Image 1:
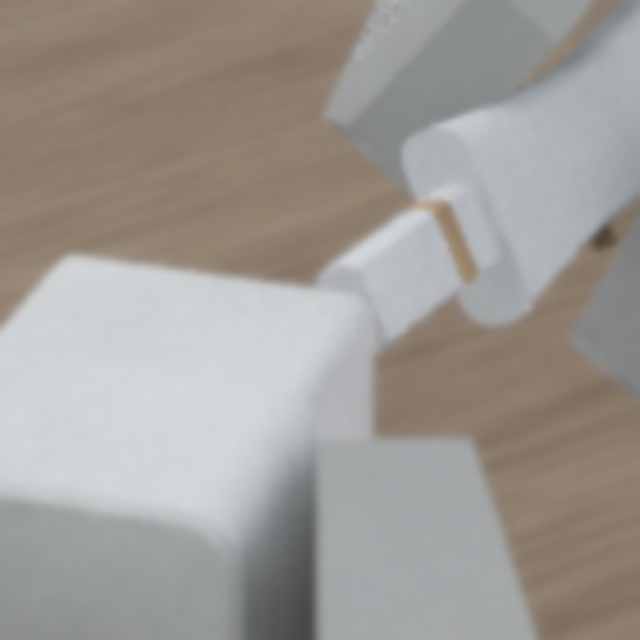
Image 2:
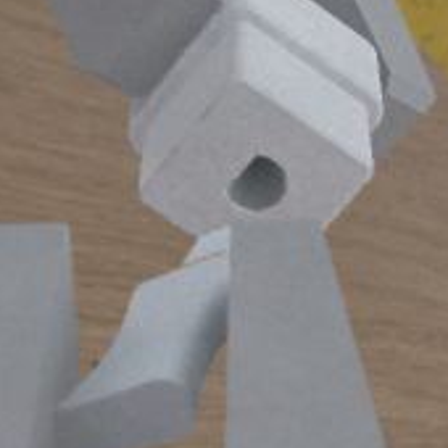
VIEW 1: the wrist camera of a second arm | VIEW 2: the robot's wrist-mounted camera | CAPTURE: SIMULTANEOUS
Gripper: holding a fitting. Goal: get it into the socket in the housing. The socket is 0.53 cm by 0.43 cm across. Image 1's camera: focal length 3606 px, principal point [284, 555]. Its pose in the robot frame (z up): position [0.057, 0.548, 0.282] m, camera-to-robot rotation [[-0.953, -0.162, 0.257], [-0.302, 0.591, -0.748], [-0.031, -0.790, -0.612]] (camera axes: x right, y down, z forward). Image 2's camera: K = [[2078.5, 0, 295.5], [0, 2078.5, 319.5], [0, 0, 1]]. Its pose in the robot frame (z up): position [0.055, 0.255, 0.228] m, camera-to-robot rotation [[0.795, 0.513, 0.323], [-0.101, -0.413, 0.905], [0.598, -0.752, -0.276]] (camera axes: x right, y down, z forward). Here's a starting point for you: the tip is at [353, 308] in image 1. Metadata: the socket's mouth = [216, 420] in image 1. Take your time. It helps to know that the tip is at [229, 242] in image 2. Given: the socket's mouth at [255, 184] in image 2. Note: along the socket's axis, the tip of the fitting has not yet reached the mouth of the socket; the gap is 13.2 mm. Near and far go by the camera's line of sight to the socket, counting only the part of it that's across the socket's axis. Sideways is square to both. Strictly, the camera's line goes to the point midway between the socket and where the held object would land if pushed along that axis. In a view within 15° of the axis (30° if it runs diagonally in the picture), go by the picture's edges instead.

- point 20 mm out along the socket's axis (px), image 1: [343, 244]
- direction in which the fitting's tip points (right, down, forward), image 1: [-0.53, 0.43, -0.73]
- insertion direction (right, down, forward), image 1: [-0.30, 0.48, -0.83]
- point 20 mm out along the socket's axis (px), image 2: [255, 301]
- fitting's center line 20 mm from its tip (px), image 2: [172, 335]
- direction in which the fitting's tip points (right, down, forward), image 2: [0.18, -0.37, 0.91]
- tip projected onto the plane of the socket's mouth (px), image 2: [231, 168]
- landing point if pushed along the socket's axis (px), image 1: [270, 429]
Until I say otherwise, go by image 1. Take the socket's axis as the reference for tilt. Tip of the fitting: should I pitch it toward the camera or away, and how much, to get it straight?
Toward, 8°
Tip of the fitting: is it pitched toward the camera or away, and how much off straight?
Away, 8°
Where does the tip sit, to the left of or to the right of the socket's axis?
right
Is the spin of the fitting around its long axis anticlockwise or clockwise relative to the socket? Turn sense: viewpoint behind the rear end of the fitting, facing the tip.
clockwise
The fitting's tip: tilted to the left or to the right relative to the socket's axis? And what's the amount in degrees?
12° left
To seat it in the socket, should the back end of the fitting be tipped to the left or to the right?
left
